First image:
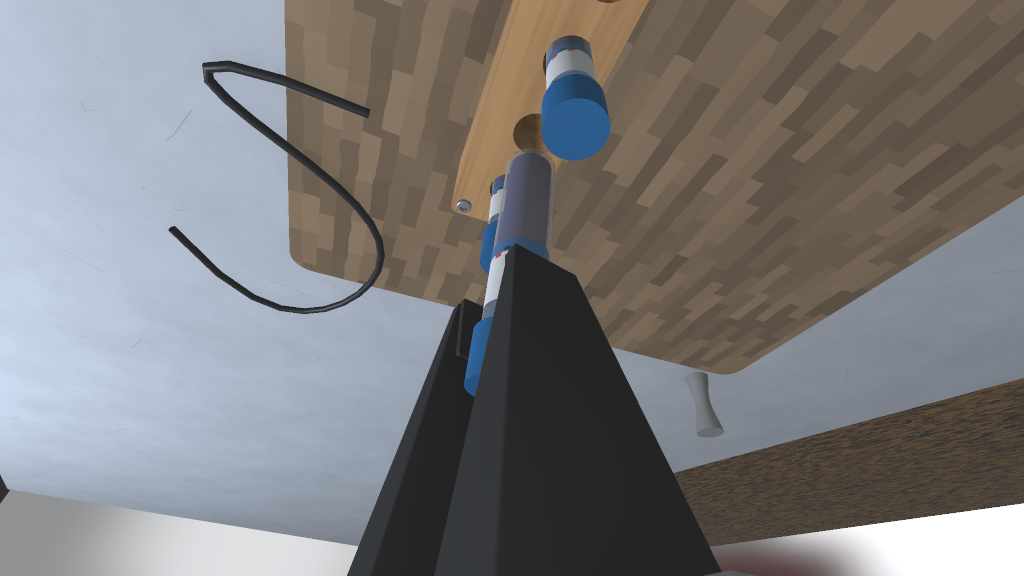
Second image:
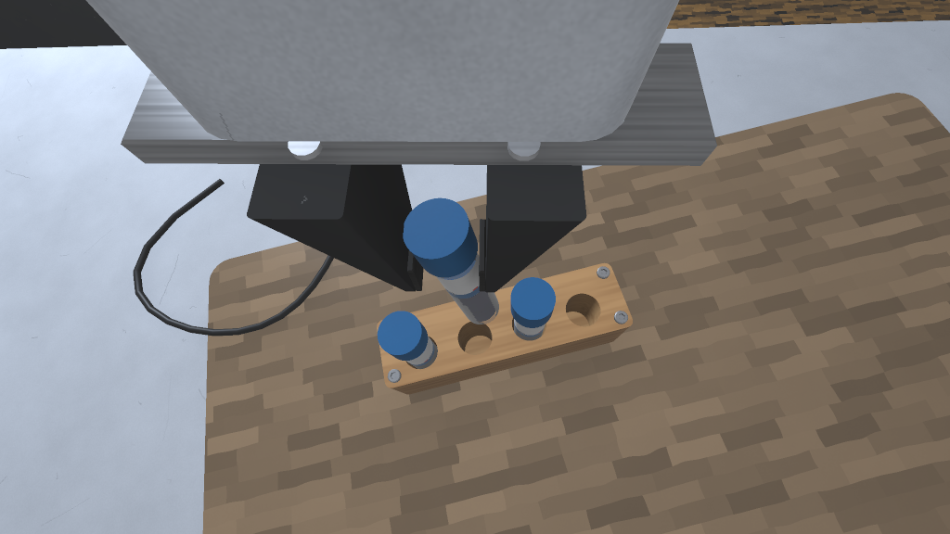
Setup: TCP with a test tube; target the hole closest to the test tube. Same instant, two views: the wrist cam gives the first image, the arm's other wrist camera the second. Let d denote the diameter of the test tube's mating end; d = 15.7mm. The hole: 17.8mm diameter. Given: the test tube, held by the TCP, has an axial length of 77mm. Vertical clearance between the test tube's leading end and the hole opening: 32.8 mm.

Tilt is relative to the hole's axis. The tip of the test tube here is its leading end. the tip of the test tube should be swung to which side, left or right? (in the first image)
left

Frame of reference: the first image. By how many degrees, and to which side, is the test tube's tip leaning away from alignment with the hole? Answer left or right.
4 degrees, right

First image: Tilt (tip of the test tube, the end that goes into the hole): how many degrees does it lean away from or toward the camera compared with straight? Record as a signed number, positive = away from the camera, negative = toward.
-4°

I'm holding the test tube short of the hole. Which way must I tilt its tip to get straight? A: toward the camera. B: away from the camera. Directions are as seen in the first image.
B

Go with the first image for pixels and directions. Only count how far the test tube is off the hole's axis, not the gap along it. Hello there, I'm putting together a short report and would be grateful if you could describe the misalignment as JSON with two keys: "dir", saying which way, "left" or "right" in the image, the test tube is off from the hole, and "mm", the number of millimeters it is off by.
{"dir": "left", "mm": 1.5}

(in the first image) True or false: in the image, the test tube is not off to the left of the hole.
False

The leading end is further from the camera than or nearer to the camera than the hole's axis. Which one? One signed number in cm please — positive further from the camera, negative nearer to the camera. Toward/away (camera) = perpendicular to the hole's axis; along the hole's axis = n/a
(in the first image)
-0.83

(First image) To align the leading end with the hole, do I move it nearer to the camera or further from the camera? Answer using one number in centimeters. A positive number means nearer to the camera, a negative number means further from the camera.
-0.83
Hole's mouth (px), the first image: [535, 135]
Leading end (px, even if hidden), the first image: [531, 166]
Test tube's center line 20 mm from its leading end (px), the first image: [526, 210]
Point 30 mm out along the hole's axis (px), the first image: [535, 182]
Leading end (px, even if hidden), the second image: [482, 308]
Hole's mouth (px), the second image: [475, 337]
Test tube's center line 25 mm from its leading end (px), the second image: [471, 289]
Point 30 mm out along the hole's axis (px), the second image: [469, 323]
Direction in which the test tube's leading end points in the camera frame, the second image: [0.18, 0.38, 0.91]
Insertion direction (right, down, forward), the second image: [0.08, 0.38, 0.92]
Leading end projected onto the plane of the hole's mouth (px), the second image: [486, 325]
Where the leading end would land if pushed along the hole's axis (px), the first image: [532, 114]

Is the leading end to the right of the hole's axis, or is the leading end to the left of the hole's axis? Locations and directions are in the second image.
Right
